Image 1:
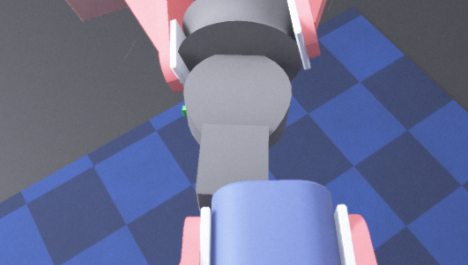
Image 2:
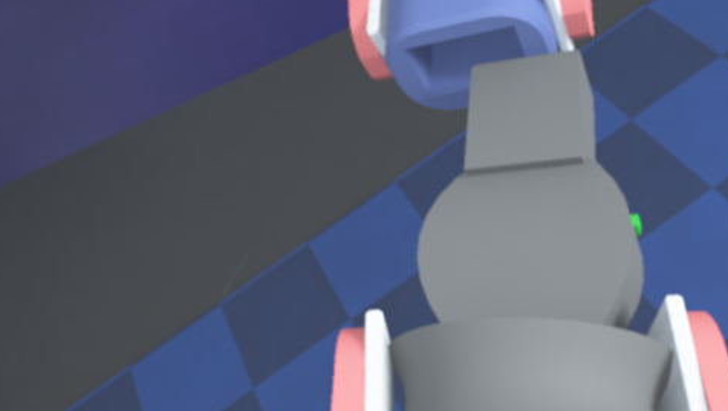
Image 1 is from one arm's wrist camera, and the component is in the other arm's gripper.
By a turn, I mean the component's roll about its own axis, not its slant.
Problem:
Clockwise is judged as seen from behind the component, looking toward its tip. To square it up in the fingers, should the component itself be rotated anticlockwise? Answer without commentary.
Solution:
no
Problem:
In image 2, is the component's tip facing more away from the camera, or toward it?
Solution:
away
